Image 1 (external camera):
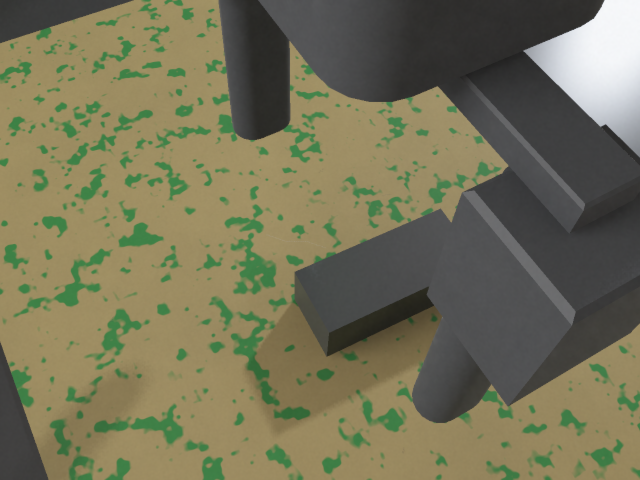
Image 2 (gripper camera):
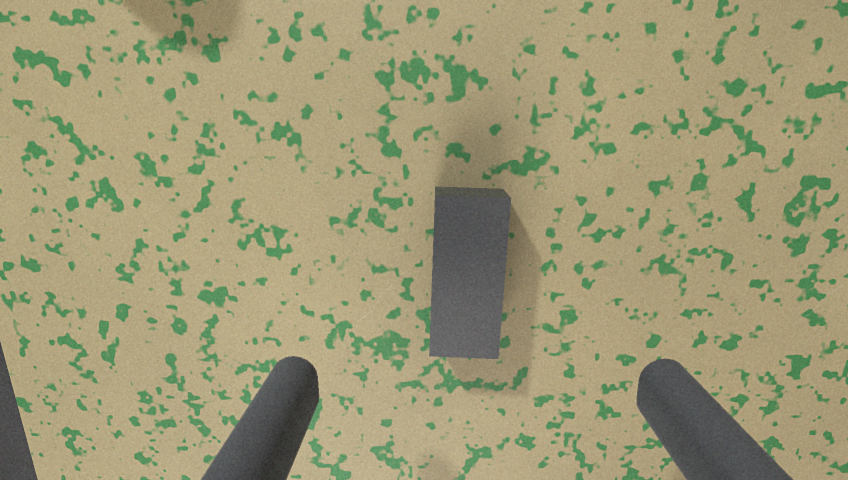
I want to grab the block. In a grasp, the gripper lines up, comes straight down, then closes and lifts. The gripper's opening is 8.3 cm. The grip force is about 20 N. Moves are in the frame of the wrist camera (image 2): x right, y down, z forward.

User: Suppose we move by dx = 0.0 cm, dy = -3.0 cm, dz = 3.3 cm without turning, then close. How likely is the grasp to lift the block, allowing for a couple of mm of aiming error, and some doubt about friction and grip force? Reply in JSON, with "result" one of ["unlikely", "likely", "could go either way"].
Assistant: {"result": "likely"}
